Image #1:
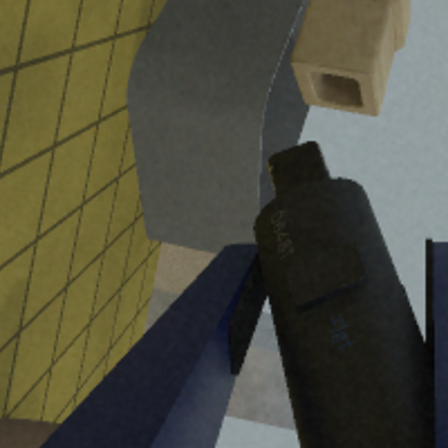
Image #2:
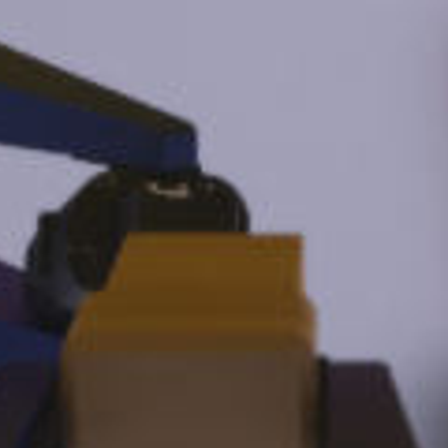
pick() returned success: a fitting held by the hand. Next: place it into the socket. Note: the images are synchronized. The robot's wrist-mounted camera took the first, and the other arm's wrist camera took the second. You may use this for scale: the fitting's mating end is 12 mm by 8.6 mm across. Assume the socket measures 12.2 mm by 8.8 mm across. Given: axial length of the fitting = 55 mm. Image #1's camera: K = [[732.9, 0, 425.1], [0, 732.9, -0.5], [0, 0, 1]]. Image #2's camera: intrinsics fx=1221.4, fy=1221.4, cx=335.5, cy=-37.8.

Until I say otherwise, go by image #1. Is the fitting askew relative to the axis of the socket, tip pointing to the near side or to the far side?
far side
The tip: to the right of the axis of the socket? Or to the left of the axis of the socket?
left
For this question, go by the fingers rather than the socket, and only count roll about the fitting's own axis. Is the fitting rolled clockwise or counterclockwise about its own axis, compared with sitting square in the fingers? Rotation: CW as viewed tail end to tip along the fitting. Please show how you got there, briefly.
Across its tip, its midline runs from (275, 179) to (324, 161)
Square in the fingers, that would run from (274, 177) to (324, 163)
So it's rolled about 8° counterclockwise
=> counterclockwise
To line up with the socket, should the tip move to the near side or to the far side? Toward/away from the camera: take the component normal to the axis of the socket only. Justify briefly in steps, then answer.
Image #1: tip at (299, 170), socket at (336, 90)
Image #2: tip at (187, 220), socket at (216, 298)
Let g be the gap along the axis, d the offset away from image #1's camera, and s the offset to the right in image #1
s ≈ -2.2 mm
In image #1 it looks 13.8 mm out along the axis: 0.92 g + 0.39 d = 13.8
In image #2 it looks -5.0 mm across the axis (right is positive): 0.91 d + 0.42 s = -5.0
Solving: g = 16.9 mm, d = -4.5 mm
=> far side
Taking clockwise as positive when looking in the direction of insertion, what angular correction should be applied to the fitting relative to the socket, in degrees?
6°
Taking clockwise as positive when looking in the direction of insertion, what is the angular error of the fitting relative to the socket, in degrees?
-6°
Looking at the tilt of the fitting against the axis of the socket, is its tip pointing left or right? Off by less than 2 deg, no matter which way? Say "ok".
left
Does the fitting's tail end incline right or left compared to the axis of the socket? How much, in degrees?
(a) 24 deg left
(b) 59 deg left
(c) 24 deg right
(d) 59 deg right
c
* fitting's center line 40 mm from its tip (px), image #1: (372, 411)
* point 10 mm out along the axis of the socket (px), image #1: (321, 142)
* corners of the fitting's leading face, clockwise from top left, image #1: (266, 156), (316, 138), (331, 183), (284, 201)
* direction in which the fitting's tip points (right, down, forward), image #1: [-0.35, -0.54, 0.76]
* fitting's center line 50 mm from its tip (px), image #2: (106, 270)
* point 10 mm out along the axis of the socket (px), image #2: (225, 255)
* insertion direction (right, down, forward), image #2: [0.00, 0.21, -0.98]
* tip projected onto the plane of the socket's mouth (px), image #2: (168, 288)
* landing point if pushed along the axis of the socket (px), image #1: (327, 77)
